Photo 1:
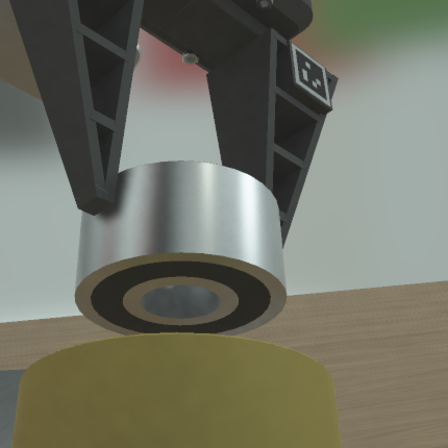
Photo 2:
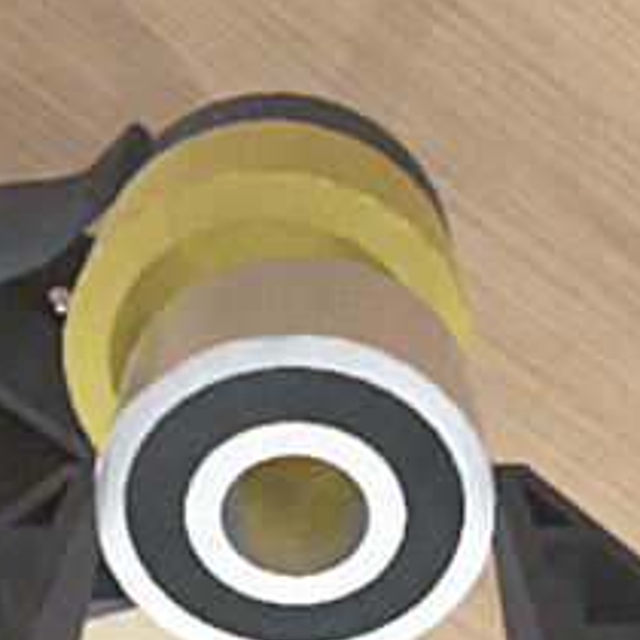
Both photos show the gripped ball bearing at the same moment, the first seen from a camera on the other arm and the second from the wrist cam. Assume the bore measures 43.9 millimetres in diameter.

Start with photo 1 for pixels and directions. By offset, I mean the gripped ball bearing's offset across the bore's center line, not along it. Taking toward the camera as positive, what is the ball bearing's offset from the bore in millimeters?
-6 mm

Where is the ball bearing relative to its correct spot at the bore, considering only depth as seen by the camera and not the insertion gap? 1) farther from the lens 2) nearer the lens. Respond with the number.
1

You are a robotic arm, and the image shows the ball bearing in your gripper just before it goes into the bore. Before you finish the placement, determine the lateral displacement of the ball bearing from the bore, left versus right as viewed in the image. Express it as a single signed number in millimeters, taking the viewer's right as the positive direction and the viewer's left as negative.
+1 mm

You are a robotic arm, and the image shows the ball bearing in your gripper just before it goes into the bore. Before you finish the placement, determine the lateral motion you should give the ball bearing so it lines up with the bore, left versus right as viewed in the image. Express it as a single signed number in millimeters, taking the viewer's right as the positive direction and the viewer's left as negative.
-1 mm

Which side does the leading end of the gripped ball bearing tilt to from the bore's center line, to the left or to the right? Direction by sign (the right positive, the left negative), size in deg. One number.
0

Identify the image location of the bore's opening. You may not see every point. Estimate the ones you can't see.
(176, 390)

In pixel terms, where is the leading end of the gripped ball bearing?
(180, 302)

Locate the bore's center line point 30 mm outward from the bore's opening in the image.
(176, 245)

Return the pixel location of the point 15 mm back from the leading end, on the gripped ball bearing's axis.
(180, 238)

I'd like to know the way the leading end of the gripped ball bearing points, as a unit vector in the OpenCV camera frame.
[0.00, 0.83, -0.56]

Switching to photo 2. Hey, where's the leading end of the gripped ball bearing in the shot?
(299, 421)

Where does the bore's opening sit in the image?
(269, 371)

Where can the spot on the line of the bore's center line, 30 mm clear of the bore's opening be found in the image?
(258, 493)

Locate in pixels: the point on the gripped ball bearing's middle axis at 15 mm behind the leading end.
(296, 489)

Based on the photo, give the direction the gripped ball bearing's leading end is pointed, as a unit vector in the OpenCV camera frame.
[0.00, -0.55, 0.84]

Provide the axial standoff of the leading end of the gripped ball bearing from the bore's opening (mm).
20

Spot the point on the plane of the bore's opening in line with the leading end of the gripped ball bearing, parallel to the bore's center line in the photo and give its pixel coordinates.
(302, 346)

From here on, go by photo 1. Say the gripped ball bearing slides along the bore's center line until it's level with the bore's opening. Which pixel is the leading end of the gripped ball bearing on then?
(181, 400)

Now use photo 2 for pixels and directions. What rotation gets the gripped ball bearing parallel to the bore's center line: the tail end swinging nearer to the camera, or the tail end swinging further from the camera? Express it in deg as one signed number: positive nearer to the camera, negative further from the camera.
0

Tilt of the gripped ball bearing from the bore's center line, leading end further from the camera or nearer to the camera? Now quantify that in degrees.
0 degrees
